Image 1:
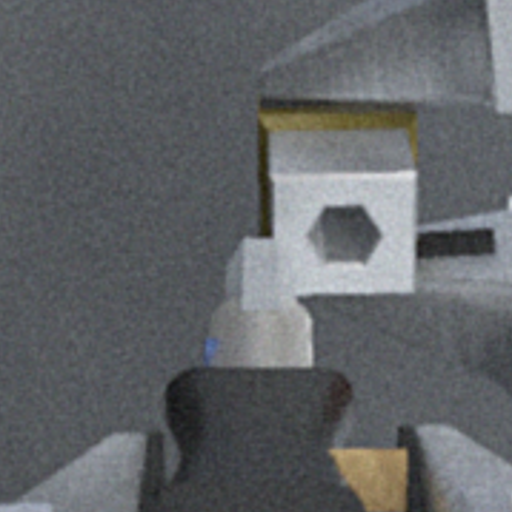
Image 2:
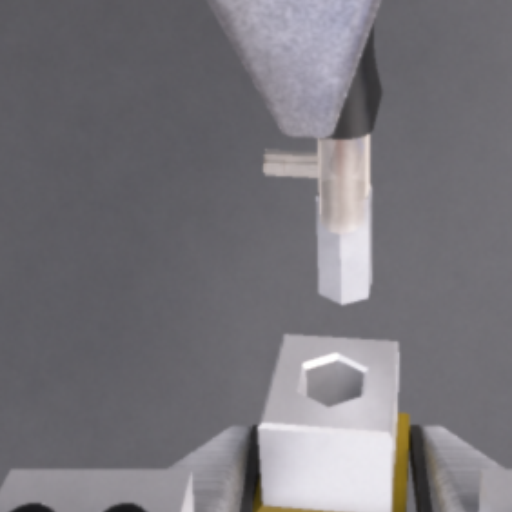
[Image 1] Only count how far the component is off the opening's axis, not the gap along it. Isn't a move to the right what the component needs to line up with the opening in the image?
Yes

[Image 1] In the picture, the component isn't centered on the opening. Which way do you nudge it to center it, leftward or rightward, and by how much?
Rightward, 8.8 mm

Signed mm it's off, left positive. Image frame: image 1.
8.8 mm

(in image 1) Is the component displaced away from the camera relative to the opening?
No

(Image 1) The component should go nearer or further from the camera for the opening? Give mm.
Further, 0.9 mm.
